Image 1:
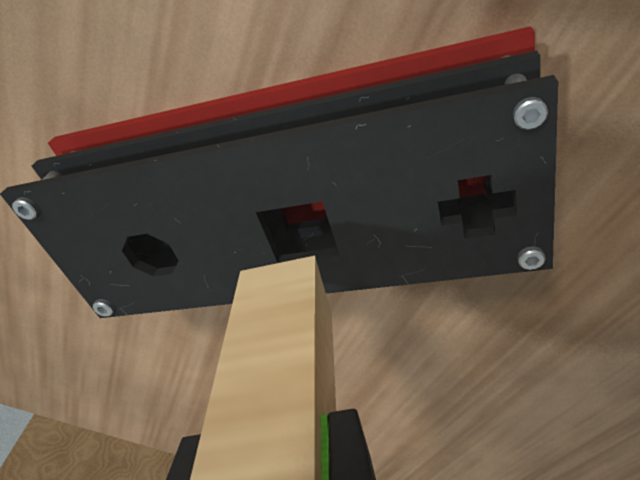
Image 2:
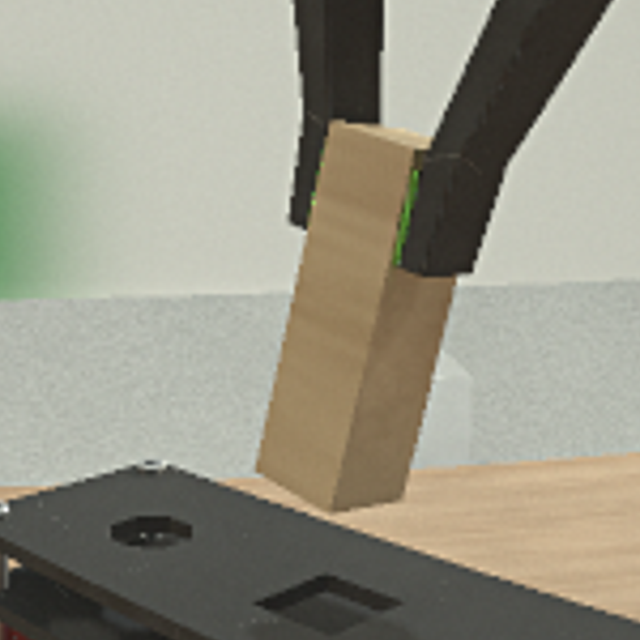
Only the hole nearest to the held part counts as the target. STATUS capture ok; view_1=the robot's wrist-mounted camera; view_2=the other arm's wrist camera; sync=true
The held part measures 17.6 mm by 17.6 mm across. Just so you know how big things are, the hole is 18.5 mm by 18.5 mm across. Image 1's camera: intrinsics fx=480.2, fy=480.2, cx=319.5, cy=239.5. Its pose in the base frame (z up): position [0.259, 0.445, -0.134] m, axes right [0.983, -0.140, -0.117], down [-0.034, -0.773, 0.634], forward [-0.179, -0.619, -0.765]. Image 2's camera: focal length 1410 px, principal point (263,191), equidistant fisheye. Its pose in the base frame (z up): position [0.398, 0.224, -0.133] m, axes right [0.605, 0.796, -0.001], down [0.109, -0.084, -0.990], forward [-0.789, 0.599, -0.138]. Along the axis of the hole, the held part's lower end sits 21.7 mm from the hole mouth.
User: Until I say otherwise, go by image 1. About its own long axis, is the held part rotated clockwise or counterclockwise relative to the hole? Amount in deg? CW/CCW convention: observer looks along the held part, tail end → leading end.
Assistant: Clockwise, 2 degrees
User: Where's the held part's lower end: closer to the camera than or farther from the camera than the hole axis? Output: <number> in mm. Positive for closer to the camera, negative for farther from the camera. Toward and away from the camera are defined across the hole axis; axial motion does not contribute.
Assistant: -0.6
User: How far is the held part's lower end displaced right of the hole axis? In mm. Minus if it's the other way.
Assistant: 0.7
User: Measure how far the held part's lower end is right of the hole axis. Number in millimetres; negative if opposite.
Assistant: 0.7
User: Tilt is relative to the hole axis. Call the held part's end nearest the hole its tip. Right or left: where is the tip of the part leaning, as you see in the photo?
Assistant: left
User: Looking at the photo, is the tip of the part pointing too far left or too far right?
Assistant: It's pointing too far left.
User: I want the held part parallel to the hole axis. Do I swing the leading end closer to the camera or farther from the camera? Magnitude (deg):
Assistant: Closer, 11 degrees
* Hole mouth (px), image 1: (298,234)
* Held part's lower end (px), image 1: (287,293)
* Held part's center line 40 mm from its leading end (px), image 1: (275,438)
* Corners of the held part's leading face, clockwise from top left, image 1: (240,271), (314,255), (331,315), (262,328)
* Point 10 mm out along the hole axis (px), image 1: (292,258)
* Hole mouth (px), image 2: (328,603)
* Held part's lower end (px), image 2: (328,486)
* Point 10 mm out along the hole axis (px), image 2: (329,549)
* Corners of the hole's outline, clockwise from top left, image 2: (251,603), (325,573), (405,602), (331,636)
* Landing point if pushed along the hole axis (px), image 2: (326,605)
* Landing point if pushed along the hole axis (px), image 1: (300,236)
